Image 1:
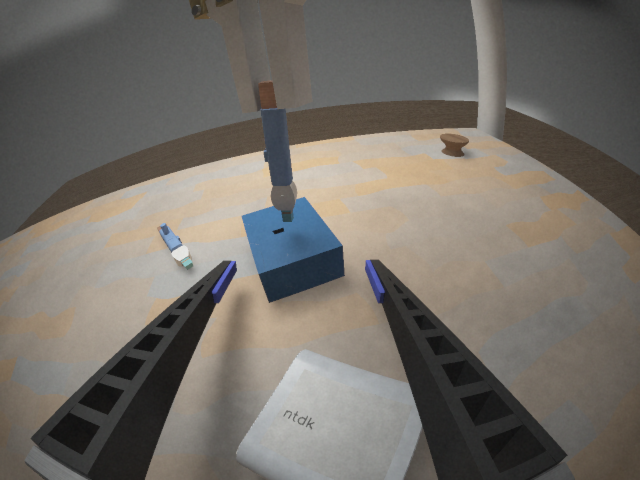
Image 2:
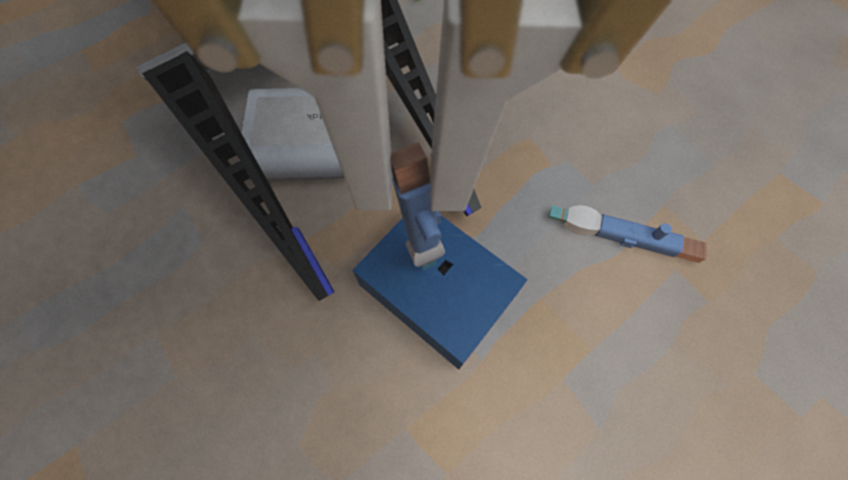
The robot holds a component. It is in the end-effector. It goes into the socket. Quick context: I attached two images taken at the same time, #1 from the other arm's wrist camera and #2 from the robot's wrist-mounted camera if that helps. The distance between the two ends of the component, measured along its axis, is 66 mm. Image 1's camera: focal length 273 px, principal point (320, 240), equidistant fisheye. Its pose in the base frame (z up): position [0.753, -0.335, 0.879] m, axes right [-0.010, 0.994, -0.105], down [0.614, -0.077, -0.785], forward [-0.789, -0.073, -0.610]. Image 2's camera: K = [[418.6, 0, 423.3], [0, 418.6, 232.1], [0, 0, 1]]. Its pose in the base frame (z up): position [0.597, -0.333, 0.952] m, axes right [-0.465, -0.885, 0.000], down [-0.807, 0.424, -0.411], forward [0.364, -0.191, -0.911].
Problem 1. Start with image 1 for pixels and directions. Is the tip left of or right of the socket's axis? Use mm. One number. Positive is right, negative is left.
5.7
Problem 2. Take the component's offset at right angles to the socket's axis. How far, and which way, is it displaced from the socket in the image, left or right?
5.7 mm right
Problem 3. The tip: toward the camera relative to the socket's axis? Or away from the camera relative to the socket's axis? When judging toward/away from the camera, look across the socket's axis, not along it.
toward
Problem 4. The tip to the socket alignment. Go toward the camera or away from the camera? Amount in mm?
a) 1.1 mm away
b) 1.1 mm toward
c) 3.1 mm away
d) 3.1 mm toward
c
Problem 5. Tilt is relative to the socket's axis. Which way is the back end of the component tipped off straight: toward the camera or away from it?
The back end is tipped toward the camera.
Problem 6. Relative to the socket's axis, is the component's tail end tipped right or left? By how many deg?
right, 2.5°
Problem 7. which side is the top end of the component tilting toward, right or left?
right
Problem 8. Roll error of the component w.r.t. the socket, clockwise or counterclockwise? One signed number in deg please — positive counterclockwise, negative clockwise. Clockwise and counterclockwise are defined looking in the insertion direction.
-26.7
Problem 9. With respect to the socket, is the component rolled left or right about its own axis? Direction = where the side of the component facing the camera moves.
left
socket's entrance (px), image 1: (278, 231)
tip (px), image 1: (287, 220)
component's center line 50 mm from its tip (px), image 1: (274, 120)
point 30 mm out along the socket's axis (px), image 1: (266, 178)
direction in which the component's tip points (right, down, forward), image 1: [0.04, 0.75, 0.66]
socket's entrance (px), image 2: (444, 267)
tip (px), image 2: (428, 264)
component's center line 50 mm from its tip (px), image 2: (414, 193)
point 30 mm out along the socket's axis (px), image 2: (449, 235)
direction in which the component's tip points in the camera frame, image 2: [0.08, 0.44, 0.90]
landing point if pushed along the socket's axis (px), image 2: (428, 270)
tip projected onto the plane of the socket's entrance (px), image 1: (290, 232)
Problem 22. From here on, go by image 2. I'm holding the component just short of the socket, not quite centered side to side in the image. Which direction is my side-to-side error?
Leftward.
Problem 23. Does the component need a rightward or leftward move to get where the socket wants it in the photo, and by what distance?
Rightward, 6.2 mm
